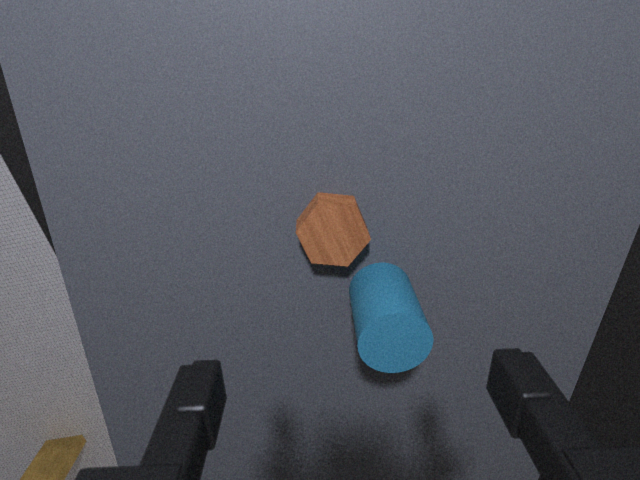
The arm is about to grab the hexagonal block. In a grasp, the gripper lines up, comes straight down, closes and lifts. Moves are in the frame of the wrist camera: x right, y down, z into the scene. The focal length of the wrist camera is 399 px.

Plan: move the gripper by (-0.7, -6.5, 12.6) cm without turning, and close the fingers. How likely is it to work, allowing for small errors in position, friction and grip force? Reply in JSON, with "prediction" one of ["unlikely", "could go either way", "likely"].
{"prediction": "could go either way"}

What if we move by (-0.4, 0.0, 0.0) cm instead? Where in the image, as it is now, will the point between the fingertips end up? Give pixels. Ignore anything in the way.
(343, 374)
